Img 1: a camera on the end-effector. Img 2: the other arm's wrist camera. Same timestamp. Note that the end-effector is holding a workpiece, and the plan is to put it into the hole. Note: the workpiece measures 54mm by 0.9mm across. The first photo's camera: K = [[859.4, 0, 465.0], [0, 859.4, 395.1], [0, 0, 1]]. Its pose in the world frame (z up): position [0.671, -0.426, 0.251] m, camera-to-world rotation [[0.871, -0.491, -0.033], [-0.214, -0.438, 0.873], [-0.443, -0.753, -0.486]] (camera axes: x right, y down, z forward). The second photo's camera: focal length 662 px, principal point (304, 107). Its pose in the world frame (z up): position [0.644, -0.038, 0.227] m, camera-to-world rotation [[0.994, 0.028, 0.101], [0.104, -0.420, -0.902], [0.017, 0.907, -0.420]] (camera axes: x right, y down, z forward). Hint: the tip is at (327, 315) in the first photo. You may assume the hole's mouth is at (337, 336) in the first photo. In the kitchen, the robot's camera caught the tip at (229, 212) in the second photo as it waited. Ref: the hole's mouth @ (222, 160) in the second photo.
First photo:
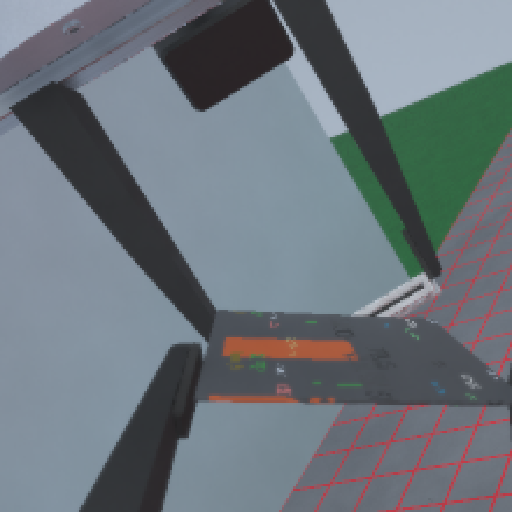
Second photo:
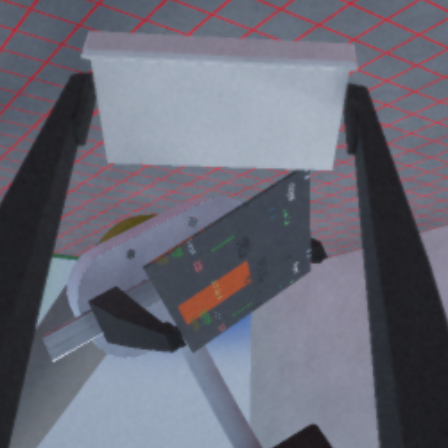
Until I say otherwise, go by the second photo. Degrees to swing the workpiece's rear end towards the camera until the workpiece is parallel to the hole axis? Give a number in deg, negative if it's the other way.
13
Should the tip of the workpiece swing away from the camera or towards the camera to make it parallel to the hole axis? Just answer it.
Away
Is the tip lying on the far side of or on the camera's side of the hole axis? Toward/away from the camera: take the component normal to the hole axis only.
Camera's side
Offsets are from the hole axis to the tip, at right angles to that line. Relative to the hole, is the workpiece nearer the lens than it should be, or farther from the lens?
Nearer
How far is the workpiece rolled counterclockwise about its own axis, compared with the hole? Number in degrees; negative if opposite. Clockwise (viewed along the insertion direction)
-34
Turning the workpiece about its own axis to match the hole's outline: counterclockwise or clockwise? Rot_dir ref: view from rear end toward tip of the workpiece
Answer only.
Counterclockwise
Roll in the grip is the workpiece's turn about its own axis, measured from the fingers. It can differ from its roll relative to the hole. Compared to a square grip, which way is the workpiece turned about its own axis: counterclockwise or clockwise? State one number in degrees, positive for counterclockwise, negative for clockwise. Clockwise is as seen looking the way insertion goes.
0
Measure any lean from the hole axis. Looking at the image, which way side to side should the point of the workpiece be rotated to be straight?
Right
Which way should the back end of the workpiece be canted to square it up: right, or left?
It should be canted left.
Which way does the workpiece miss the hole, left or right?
right
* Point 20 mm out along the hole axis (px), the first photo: (327, 340)
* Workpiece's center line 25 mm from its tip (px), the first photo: (336, 333)
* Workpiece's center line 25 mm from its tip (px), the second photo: (238, 248)
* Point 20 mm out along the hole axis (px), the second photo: (221, 207)
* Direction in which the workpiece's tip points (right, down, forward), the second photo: [-0.01, -0.57, -0.82]
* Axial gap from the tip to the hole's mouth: 16 mm
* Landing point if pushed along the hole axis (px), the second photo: (230, 175)
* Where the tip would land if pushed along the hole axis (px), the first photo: (334, 314)
